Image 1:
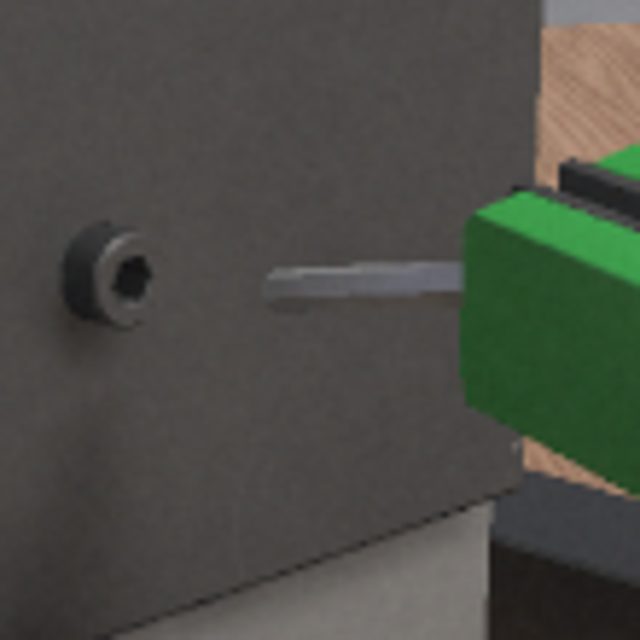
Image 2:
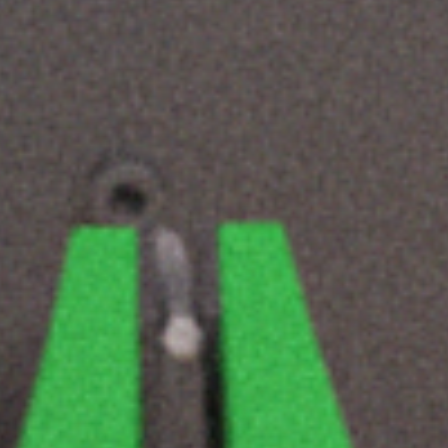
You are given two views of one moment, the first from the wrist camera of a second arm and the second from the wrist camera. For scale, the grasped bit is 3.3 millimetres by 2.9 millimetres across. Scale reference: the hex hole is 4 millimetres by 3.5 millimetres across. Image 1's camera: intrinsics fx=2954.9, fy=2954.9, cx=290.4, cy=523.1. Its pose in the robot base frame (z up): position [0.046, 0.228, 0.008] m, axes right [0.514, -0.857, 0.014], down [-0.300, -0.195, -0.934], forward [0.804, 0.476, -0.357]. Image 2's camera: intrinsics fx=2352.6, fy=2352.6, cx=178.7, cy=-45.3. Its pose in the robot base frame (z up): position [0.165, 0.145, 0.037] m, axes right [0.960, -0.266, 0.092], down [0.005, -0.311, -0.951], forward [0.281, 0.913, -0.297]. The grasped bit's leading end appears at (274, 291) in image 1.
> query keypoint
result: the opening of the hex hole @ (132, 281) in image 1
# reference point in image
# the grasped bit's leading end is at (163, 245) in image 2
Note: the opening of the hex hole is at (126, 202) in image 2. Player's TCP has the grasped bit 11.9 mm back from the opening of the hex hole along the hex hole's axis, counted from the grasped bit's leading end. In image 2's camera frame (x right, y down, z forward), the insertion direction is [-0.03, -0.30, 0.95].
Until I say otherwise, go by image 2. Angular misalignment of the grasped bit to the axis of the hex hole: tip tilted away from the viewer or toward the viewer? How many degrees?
away, 14°
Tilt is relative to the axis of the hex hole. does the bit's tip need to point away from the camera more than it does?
no
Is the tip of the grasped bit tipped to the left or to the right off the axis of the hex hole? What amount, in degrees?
left, 1°
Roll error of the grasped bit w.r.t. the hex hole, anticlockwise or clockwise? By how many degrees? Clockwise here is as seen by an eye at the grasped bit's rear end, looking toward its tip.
Unclear from this view: probably between 15° clockwise and 19° anticlockwise. A closer look or another angle would help.
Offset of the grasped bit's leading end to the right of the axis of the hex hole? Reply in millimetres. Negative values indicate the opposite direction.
+3
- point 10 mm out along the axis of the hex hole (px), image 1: (224, 310)
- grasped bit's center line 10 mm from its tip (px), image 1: (371, 287)
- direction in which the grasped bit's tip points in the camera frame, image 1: [-0.69, -0.03, 0.72]
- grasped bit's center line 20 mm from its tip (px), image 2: (172, 289)
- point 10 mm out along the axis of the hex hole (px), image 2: (126, 245)
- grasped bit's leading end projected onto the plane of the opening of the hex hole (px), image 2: (161, 194)
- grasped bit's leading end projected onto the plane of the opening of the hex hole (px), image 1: (164, 259)
